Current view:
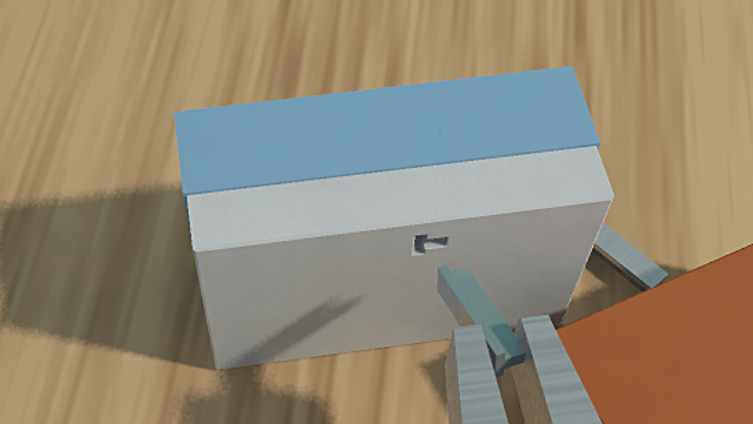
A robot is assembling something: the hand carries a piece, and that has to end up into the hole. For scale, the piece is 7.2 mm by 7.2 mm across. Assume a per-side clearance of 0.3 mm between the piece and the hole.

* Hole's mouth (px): [430, 243]
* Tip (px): [452, 274]
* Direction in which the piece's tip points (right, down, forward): [-0.34, -0.67, 0.66]
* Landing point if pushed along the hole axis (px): [442, 238]
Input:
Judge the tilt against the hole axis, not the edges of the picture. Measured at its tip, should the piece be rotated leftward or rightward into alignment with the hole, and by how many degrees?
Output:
Rightward, 15°
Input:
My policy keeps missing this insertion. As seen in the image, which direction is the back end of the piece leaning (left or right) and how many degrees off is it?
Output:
Right, 15 degrees
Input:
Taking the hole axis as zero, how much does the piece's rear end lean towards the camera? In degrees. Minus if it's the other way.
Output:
12
